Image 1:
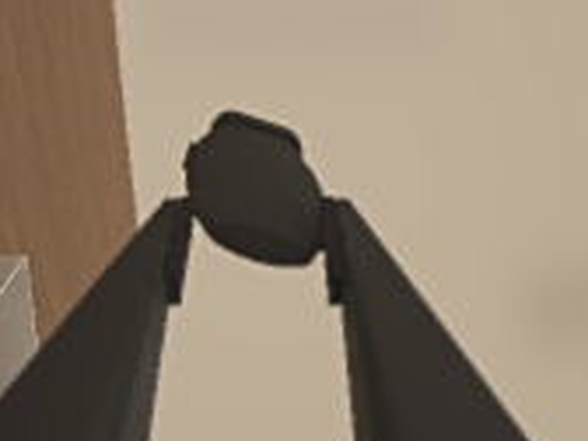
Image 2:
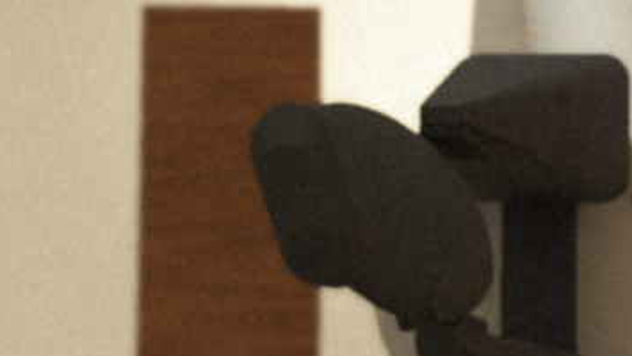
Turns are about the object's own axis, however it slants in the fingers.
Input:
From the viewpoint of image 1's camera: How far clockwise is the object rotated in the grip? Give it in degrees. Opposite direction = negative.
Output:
20

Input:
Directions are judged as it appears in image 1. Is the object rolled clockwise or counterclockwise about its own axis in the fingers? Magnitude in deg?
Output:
20 deg clockwise

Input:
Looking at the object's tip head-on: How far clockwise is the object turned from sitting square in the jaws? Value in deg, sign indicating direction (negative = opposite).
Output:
-20

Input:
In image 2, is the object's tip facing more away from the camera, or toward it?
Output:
toward

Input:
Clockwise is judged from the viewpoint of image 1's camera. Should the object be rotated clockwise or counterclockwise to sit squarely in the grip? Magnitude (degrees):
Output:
20 deg counterclockwise
